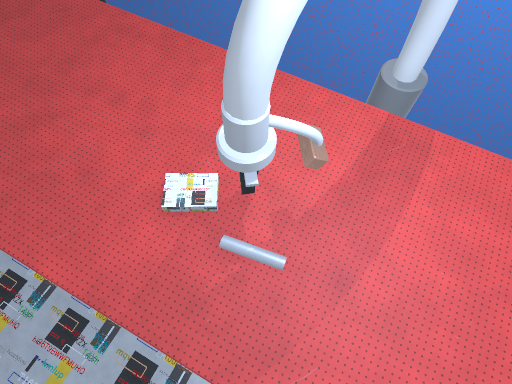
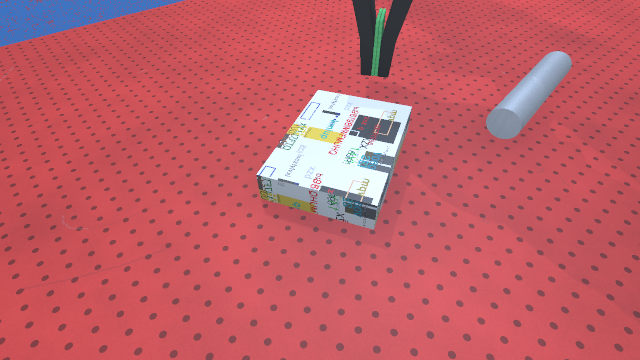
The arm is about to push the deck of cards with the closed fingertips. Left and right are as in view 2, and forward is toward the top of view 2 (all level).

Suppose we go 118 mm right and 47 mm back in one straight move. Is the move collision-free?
No
